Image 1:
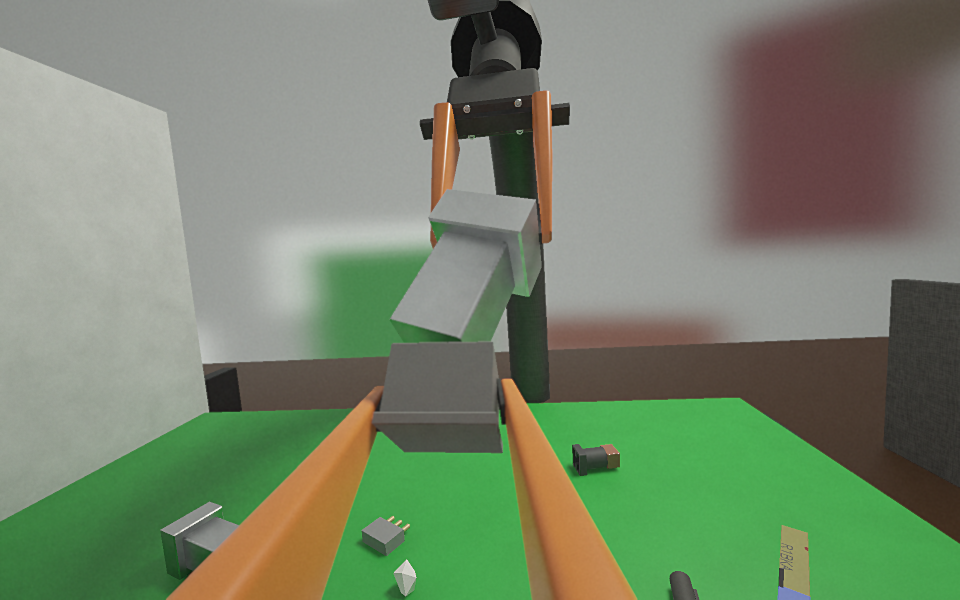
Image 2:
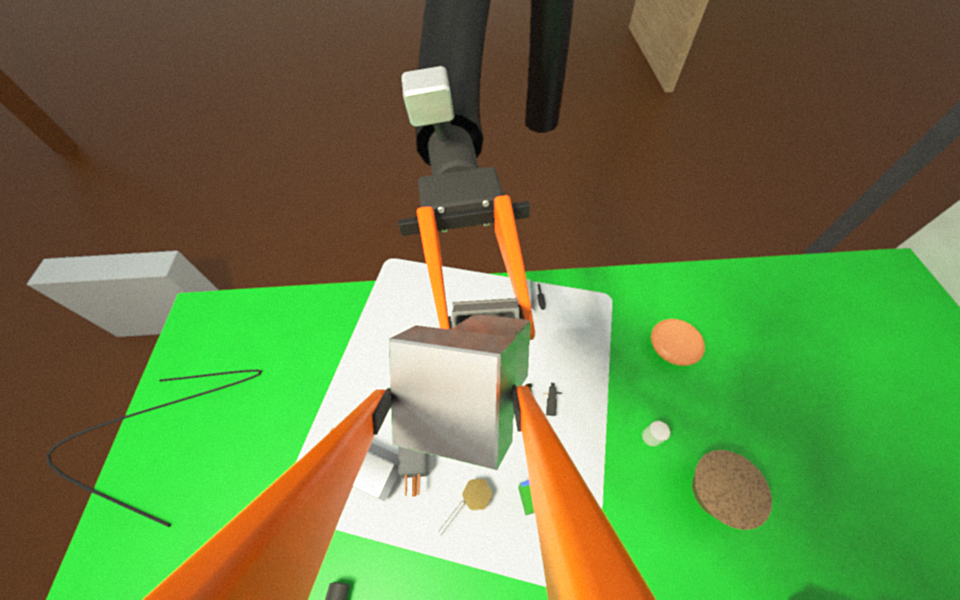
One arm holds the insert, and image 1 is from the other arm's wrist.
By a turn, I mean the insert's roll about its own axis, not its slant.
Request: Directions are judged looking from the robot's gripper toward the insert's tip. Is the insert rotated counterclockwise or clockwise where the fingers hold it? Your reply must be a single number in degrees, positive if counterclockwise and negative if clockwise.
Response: -3

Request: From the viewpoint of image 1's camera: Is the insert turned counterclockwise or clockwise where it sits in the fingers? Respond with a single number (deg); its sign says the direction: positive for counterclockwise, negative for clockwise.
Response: 3

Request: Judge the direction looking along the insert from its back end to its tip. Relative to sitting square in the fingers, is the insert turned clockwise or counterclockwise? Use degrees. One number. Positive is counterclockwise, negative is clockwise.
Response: -3
